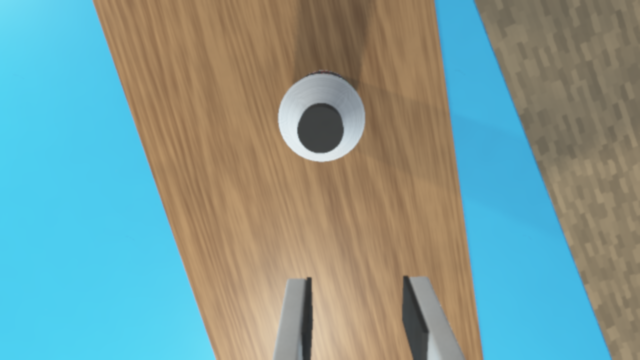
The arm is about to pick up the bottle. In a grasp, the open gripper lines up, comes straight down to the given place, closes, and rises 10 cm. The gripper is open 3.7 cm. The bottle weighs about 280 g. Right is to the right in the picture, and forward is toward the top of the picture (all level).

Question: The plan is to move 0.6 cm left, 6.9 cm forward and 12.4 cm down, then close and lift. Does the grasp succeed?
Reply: No

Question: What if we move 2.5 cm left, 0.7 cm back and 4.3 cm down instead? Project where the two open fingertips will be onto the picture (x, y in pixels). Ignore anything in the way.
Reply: (267, 265) and (338, 264)

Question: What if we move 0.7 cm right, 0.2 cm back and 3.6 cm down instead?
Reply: (329, 263) and (403, 261)
